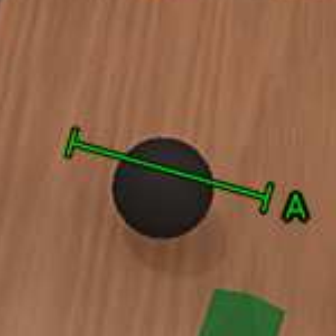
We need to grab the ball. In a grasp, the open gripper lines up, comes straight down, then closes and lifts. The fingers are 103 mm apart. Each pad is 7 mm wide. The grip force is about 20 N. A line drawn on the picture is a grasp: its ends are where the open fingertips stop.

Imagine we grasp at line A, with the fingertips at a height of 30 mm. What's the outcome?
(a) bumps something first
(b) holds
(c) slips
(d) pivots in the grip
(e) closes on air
b
